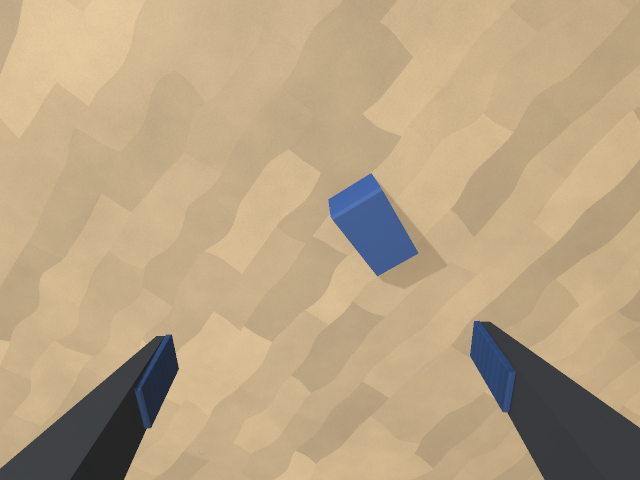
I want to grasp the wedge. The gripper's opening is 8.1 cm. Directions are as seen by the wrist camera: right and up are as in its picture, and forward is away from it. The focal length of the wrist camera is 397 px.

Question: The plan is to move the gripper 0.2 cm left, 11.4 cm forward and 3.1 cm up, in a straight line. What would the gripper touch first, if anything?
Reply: The wedge
